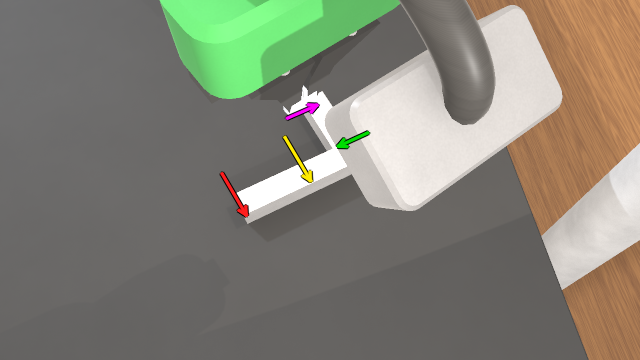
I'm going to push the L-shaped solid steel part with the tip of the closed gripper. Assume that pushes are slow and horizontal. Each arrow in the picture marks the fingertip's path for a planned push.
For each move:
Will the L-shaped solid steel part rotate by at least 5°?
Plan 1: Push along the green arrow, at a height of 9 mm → No.
